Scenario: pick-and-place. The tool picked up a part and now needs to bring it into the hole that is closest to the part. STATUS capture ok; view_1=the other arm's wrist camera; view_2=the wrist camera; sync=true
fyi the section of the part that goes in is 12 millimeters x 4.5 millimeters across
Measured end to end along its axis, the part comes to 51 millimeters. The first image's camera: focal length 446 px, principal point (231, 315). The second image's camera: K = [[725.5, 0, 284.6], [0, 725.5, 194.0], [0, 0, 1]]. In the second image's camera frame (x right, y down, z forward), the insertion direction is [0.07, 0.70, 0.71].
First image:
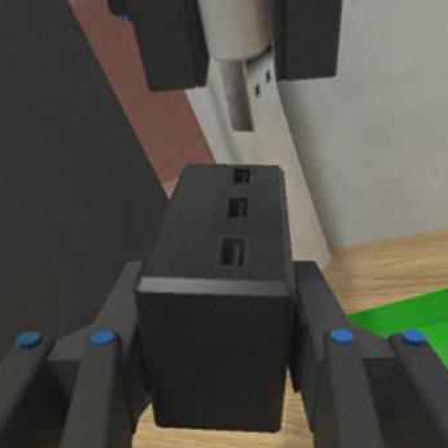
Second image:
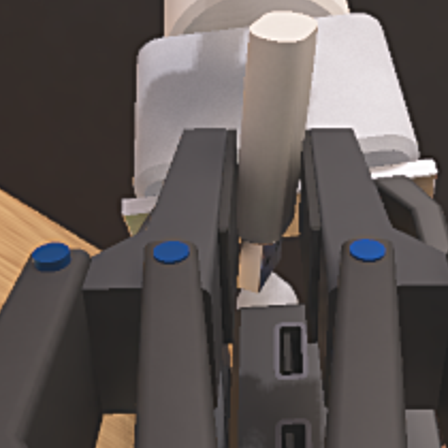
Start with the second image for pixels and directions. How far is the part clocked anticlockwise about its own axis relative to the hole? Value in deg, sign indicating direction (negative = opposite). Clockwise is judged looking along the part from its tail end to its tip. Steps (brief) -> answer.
Across its tip, its midline runs from (248, 270) to (269, 276)
Matched to the hole, that would run from (247, 272) to (270, 274)
So it's rolled about 21° clockwise
Final answer: -21
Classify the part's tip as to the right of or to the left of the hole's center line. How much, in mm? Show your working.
Tip at (259, 273), hole at (290, 350)
Gap along the axis ≈ 28.5 mm
Pushed straight in, it lands at (271, 351)
Its miss has a component of 19.0 px to the left
Scale that way ≈ 4.45 px/mm
Offset = 19.0 / 4.45 = 4.3 mm
Final answer: 4.3 mm left
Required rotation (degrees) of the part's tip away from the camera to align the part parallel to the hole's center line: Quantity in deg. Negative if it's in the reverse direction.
12
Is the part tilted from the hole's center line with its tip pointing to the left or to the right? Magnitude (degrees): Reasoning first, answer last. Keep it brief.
Tip at (259, 273)
50 mm back along its center line: (284, 30)
If it were straight, that would be at (225, 64)
The difference has a component of 64.2 px to the right
At about 6.5 px/mm, that's 64.2 / 6.5 = 9.9 mm
Its tail end leans asin(9.9 / 50) = 11° that way, so its tip points to the left
Final answer: 11 degrees left
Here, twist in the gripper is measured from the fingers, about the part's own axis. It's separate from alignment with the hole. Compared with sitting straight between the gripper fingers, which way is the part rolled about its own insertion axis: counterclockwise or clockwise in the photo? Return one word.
clockwise
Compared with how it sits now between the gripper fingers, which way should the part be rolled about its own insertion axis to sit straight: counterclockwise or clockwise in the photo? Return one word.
counterclockwise
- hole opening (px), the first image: (232, 251)
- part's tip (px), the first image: (255, 115)
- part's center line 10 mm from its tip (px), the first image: (247, 57)
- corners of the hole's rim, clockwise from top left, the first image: (223, 237), (245, 238), (242, 266), (218, 265)
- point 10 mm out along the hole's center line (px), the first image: (232, 209)
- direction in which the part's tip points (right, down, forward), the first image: [0.19, 0.64, 0.74]
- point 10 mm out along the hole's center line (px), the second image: (287, 324)
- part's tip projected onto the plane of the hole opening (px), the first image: (251, 251)
